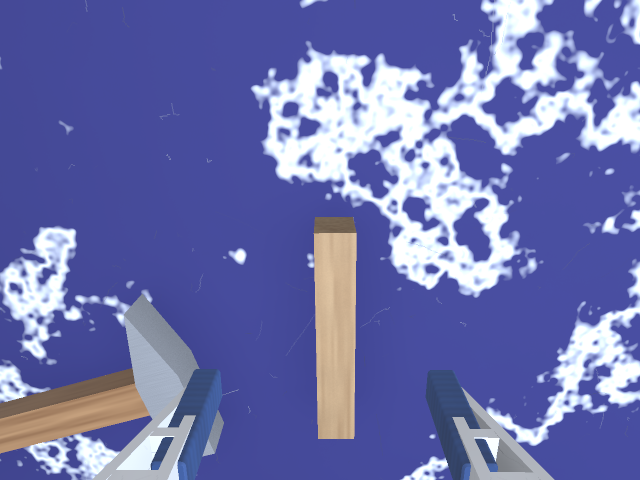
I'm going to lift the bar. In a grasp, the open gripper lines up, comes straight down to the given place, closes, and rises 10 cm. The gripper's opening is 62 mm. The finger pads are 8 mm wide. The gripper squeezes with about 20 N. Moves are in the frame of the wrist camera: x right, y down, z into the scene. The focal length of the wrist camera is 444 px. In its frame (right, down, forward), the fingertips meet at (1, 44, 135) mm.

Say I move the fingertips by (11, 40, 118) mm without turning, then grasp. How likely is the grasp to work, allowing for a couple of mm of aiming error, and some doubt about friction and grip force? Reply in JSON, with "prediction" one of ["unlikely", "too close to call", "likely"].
{"prediction": "too close to call"}

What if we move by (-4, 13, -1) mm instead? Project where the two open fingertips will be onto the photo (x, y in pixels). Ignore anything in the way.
(207, 427) and (413, 428)
